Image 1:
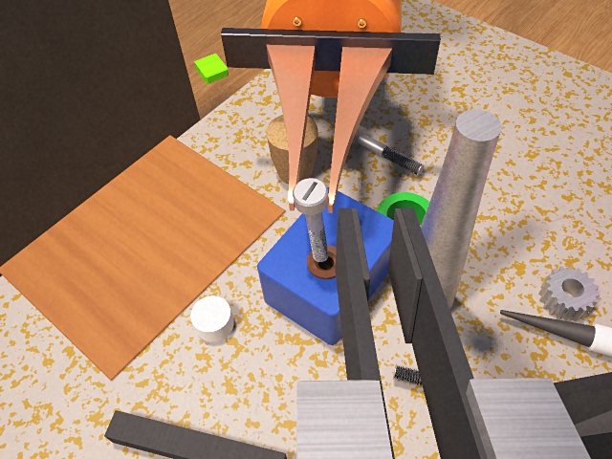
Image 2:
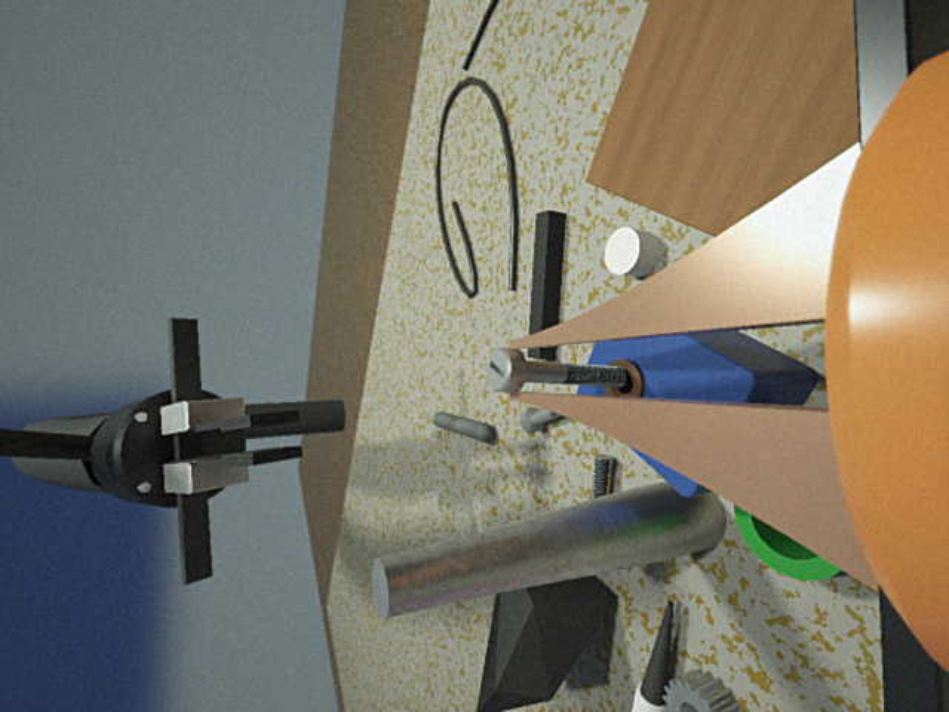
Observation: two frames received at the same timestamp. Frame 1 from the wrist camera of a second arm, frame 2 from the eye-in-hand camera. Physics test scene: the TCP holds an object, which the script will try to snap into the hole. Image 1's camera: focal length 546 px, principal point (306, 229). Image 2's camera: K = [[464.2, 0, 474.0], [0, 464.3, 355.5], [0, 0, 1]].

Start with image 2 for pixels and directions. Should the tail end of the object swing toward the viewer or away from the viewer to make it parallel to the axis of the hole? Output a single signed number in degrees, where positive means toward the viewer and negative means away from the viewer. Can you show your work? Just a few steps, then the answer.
Tip at (618, 377)
50 mm back along its center line: (506, 370)
If it were straight, that would be at (508, 380)
The difference has a component of 1.9 px away from the viewer
At about 1.61 px/mm, that's 1.9 / 1.61 = 1.2 mm
Its tail end leans asin(1.2 / 50) = 1° that way, so its tip points toward the viewer
Answer: 1

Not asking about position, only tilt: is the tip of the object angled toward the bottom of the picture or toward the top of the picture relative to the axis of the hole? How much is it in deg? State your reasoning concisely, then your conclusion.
Tip at (618, 377)
50 mm back along its center line: (506, 370)
If it were straight, that would be at (508, 380)
The difference has a component of 10.4 px toward the top of the picture
At about 3.0 px/mm, that's 10.4 / 3.0 = 3.5 mm
Its tail end leans asin(3.5 / 50) = 4° that way, so its tip points toward the bottom of the picture
Answer: Down, 4°

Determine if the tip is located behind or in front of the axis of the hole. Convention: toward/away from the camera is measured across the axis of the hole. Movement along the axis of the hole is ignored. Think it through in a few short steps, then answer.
Image 2: tip at (618, 377), hole at (621, 383)
Image 1: tip at (320, 255), hole at (325, 260)
Let g be the gap along the axis, d the offset away from image 2's camera, and s the offset downward in image 2
s ≈ -2.6 mm
In image 2 it looks 0.7 mm out along the axis: 0.7 g + 0.72 d + 0.01 s = 0.7
In image 1 it looks 2.6 mm out along the axis: 0.52 g - 0.85 d - 0.05 s = 2.6
Solving: g = 2.5 mm, d = -1.4 mm
Answer: In front

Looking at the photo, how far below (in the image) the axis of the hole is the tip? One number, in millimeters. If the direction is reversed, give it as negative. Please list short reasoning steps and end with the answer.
Tip at (618, 377), hole at (621, 383)
Gap along the axis ≈ 2.5 mm
Pushed straight in, it lands at (623, 377)
Its miss has a component of 6.8 px toward the top of the picture
Scale that way ≈ 2.59 px/mm
Offset = 6.8 / 2.59 = 2.6 mm
Answer: -2.6
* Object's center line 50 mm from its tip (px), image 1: (310, 196)
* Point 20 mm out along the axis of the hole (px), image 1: (325, 239)
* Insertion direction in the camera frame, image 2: [0.88, 0.00, 0.47]
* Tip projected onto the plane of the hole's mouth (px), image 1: (320, 258)

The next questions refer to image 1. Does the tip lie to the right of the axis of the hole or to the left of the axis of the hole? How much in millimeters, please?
Left, 2.5 mm

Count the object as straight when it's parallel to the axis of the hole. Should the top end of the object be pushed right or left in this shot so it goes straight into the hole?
Right.
